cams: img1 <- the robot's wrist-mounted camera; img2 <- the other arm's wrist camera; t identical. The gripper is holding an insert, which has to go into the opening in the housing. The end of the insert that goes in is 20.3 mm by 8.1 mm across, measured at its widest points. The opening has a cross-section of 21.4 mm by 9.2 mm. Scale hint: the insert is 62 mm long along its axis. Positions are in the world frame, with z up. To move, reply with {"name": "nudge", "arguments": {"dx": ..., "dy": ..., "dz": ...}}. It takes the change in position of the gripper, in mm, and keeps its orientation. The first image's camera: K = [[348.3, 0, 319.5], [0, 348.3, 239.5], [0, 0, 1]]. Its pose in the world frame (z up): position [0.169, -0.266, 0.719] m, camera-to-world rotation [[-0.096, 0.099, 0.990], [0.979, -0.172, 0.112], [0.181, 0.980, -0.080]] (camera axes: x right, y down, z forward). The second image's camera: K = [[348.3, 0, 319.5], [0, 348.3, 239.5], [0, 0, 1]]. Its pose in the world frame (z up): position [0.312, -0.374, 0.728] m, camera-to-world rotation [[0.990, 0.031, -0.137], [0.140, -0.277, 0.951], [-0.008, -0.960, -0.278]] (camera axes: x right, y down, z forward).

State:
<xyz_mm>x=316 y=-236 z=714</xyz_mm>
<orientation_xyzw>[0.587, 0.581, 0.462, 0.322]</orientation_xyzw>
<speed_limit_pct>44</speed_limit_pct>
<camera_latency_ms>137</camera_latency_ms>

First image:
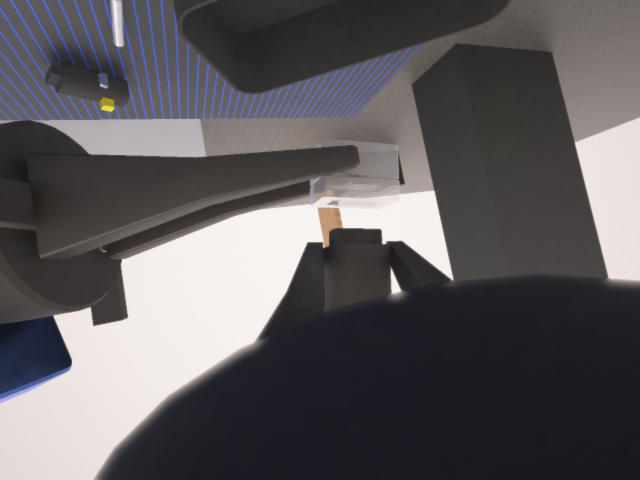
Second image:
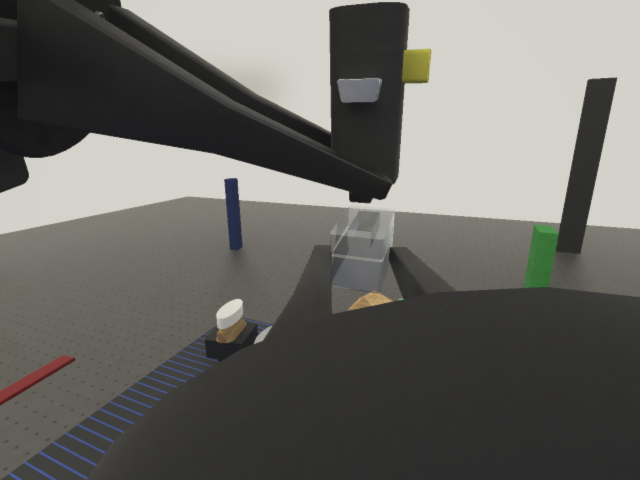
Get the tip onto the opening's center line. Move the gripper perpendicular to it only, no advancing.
{"name": "nudge", "arguments": {"dx": 0, "dy": 0, "dz": 0}}
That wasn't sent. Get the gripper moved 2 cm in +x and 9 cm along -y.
{"name": "nudge", "arguments": {"dx": 20, "dy": -90, "dz": 0}}
